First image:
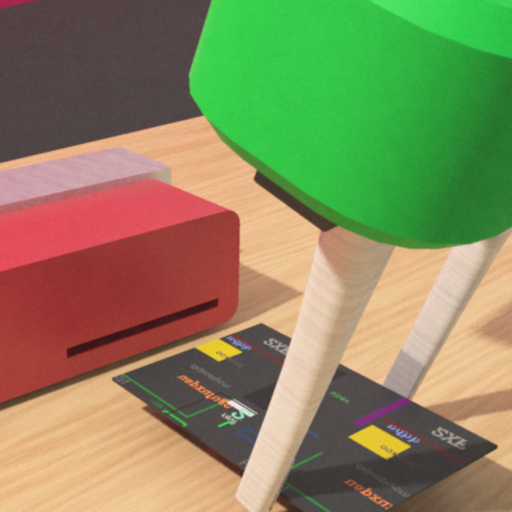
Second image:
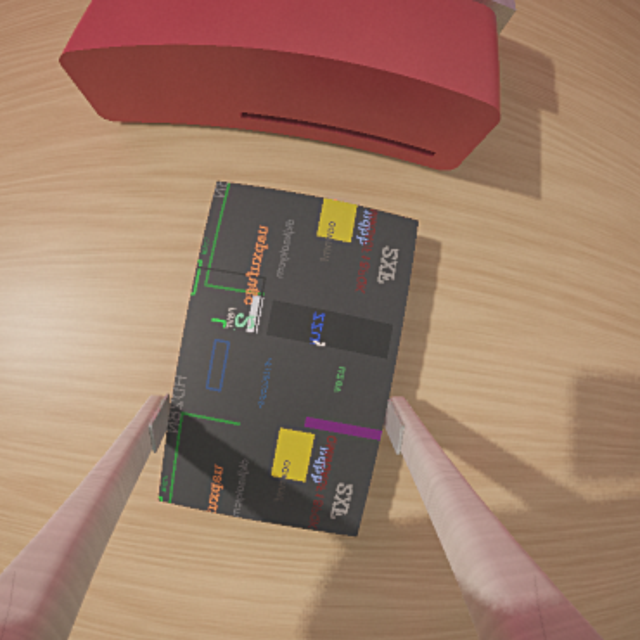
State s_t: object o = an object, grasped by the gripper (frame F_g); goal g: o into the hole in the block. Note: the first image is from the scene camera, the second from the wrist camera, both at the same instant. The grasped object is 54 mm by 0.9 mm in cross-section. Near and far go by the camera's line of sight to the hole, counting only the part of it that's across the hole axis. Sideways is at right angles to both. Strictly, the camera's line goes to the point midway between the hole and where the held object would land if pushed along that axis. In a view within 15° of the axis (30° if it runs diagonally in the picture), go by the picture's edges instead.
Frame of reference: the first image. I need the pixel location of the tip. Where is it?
[190, 349]
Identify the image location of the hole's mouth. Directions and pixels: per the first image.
[146, 326]
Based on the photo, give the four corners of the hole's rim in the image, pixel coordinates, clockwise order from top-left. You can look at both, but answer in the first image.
[66, 348], [218, 297], [218, 307], [67, 359]
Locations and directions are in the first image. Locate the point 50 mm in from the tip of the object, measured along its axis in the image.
[313, 422]
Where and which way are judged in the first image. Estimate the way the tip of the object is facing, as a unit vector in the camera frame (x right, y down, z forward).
[-0.65, -0.26, 0.72]
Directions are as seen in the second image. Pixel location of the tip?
[318, 197]
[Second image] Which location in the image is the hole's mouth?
[338, 130]
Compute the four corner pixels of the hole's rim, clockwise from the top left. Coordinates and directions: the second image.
[239, 112], [435, 152], [432, 157], [240, 118]
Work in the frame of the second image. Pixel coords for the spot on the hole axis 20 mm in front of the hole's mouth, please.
[327, 189]
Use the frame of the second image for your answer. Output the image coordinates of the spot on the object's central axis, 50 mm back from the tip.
[282, 385]
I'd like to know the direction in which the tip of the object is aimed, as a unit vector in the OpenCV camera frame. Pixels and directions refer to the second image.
[0.19, -0.98, -0.09]
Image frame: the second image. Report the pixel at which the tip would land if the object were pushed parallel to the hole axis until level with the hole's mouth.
[333, 124]
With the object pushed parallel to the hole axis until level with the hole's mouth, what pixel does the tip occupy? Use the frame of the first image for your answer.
[142, 321]
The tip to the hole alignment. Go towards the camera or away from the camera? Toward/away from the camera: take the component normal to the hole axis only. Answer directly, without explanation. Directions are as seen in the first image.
Away
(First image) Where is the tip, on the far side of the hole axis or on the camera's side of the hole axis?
Camera's side
